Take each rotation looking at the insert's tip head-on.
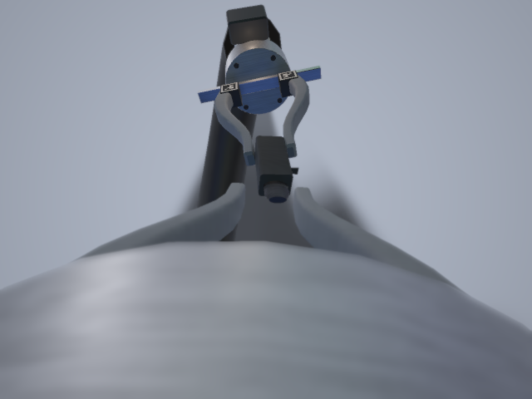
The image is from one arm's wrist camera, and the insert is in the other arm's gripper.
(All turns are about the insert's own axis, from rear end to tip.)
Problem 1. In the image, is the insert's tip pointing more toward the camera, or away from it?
toward

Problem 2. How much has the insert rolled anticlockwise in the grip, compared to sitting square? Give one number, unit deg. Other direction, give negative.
-15
